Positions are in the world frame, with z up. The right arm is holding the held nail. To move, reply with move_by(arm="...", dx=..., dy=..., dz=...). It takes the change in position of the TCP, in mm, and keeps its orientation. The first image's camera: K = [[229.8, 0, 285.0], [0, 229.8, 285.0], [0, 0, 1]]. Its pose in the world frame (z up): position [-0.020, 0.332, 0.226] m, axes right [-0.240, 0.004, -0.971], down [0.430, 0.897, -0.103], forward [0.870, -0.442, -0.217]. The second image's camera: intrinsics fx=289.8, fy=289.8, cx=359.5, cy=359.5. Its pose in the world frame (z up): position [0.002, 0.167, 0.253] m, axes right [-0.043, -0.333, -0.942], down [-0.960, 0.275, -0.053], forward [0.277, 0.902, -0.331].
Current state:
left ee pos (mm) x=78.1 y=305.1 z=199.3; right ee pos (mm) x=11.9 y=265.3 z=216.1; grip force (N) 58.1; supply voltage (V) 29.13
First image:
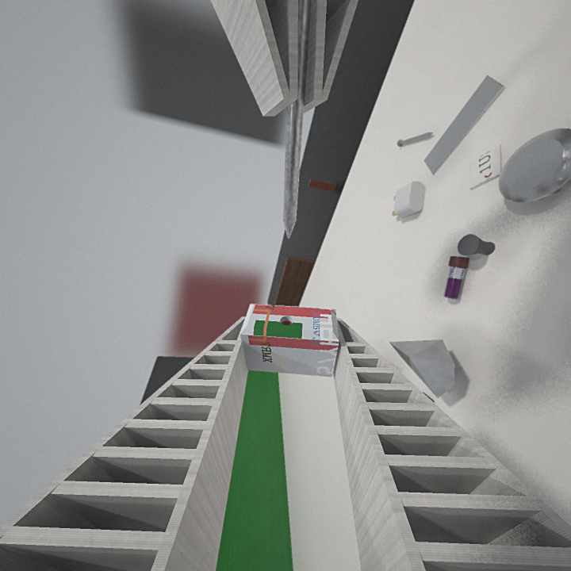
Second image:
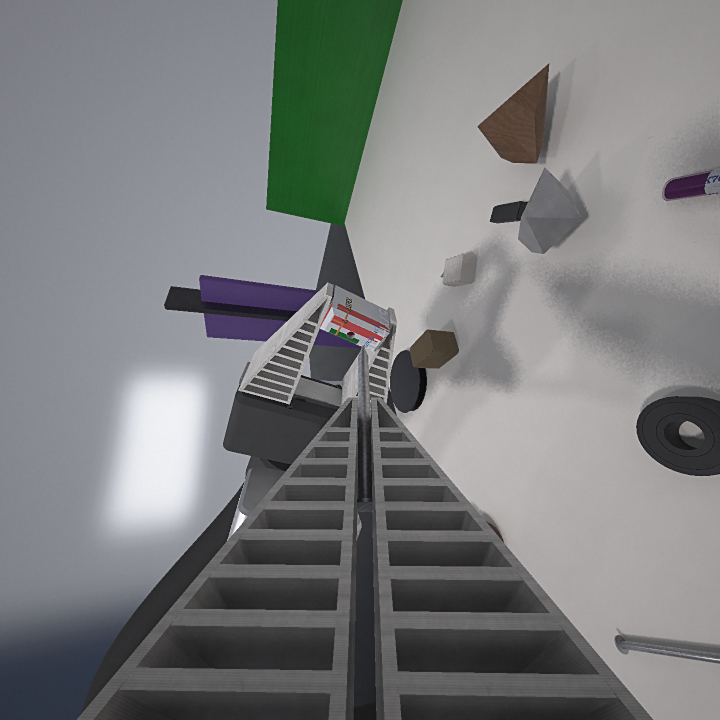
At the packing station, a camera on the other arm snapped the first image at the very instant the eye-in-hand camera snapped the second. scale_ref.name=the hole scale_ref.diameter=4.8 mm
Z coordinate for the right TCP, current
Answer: 216.1 mm

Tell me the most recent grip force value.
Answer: 58.1 N

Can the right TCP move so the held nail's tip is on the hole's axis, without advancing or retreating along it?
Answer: move_by(arm="right", dx=-6.7, dy=14.0, dz=2.8)
